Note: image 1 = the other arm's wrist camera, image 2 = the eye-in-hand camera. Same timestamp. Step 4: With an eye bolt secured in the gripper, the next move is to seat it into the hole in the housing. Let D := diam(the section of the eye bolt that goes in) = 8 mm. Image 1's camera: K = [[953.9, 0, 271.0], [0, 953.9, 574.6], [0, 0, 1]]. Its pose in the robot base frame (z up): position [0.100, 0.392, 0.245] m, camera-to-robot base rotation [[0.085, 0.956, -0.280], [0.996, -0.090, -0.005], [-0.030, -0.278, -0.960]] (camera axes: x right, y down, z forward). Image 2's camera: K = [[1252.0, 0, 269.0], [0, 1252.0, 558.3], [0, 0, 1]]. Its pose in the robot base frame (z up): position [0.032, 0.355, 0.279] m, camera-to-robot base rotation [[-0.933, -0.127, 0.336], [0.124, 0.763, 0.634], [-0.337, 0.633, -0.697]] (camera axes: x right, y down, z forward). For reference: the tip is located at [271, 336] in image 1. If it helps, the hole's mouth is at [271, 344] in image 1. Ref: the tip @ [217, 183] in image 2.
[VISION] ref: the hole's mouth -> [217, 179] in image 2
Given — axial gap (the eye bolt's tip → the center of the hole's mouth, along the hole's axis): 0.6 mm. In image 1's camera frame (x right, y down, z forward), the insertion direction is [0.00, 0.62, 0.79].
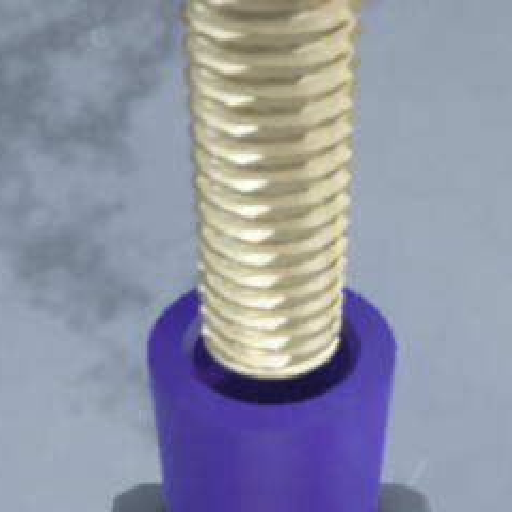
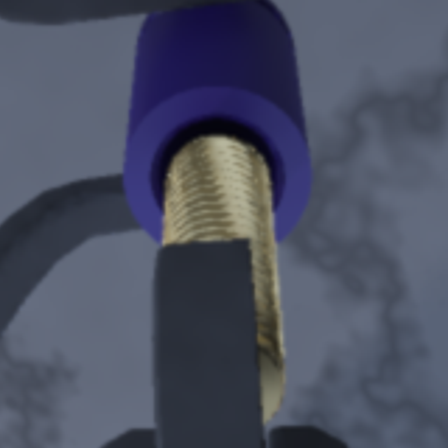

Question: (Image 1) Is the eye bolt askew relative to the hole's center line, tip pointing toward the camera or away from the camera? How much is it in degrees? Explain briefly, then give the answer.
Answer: If it were straight, the eye bolt would be seen about 52° from end-on
It's seen about 52° from end-on
Its tail end leans 52 - 52 = 0°
=> 0 degrees
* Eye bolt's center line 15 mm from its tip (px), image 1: [271, 65]
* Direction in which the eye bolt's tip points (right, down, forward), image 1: [0.00, 0.62, 0.79]
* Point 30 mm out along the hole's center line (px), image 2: [221, 412]
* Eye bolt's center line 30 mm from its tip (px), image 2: [221, 418]
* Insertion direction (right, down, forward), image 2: [-0.04, -0.68, 0.73]
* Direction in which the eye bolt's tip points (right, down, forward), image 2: [-0.04, -0.68, 0.73]
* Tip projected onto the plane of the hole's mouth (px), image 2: [217, 179]
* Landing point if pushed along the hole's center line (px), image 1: [271, 344]
